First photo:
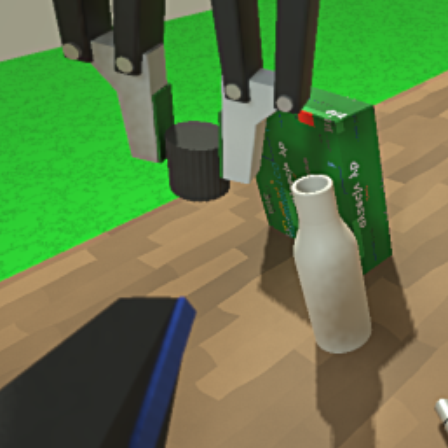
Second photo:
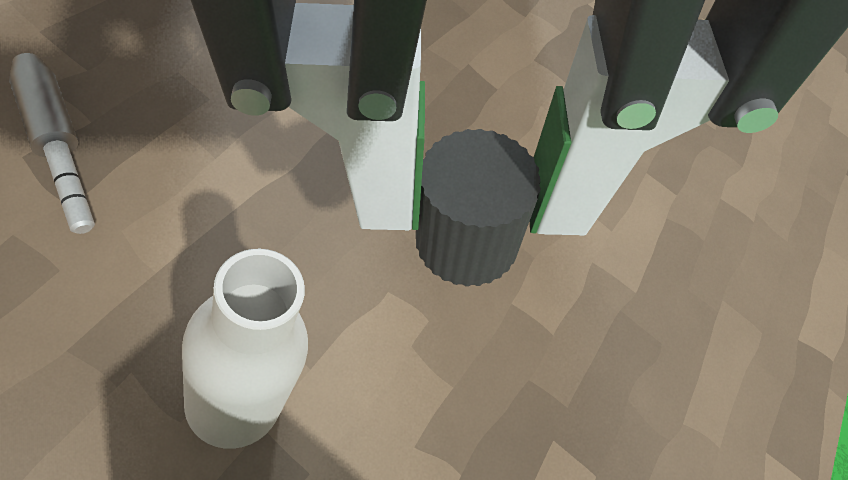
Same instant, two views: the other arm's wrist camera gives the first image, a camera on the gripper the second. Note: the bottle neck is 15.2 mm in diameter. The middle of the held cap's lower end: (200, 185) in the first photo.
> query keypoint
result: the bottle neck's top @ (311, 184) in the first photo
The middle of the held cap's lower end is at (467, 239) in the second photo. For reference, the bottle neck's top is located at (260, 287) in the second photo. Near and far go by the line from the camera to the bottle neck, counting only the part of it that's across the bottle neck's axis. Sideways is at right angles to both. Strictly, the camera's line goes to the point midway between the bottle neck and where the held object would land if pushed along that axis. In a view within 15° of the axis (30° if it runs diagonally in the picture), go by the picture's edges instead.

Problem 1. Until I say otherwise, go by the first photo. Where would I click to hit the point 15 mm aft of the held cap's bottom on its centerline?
(198, 148)
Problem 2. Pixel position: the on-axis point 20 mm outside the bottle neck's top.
(301, 134)
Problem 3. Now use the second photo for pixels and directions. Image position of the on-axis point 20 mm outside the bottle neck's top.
(273, 231)
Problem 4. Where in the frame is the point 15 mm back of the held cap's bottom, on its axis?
(476, 194)
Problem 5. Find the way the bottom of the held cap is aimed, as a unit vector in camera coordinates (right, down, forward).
[-0.05, 0.51, 0.86]
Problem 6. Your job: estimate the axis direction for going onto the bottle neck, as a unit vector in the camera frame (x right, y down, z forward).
[-0.32, 0.47, 0.83]
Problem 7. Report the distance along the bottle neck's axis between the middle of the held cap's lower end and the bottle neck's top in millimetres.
6.8 mm
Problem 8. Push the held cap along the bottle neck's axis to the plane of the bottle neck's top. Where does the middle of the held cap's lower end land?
(454, 256)
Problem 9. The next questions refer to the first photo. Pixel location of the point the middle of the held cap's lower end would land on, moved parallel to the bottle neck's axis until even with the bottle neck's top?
(206, 202)
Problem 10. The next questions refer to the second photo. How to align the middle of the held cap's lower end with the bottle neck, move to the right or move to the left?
Left
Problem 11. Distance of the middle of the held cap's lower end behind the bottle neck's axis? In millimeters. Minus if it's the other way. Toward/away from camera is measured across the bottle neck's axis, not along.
25.1
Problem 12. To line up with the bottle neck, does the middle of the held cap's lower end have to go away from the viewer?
No
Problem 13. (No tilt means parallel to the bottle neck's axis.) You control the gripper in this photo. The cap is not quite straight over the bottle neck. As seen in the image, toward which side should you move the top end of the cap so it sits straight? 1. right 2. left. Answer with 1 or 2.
1
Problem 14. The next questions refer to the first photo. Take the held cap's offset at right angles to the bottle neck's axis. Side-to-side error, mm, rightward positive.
-37.5 mm
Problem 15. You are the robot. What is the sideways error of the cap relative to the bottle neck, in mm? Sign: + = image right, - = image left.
-37.5 mm
